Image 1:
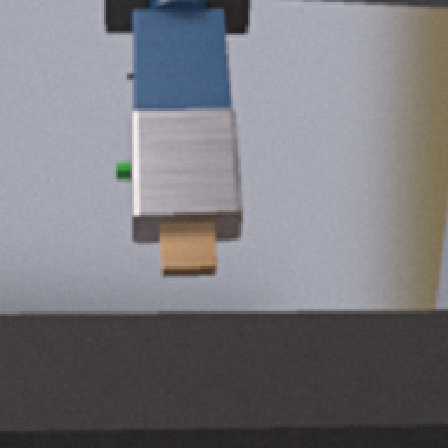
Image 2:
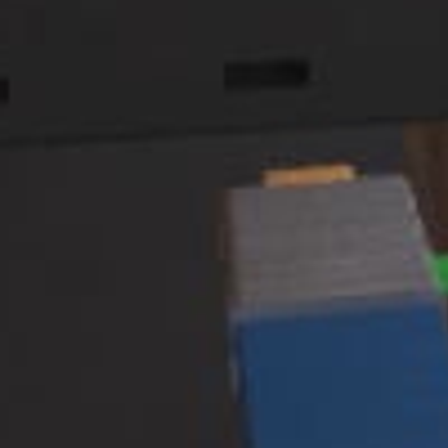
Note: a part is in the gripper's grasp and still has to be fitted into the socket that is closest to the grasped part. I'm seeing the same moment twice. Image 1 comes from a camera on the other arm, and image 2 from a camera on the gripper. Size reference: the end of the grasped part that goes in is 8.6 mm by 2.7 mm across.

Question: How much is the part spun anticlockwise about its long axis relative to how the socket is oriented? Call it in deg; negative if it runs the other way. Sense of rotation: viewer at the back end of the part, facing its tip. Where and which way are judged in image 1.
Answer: 0
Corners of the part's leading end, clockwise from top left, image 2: (265, 172), (348, 165), (349, 189), (266, 196)
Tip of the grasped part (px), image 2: (307, 181)

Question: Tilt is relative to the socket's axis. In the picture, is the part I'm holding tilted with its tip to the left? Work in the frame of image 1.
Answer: No

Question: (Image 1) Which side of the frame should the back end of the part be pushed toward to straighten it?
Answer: Right
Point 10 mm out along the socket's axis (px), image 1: (211, 313)
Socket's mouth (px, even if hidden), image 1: (212, 378)
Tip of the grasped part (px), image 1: (189, 272)
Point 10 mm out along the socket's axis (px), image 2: (270, 119)
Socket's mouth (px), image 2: (266, 75)
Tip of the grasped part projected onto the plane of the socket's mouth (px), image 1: (189, 388)
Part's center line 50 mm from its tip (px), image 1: (179, 37)

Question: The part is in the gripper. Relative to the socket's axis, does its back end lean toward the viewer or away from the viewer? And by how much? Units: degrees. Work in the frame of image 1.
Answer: Toward, 1°

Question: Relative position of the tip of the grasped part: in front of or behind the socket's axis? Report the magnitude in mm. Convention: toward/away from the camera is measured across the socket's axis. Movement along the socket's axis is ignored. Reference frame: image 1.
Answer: Behind, 2 mm
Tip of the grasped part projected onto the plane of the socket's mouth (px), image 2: (296, 95)
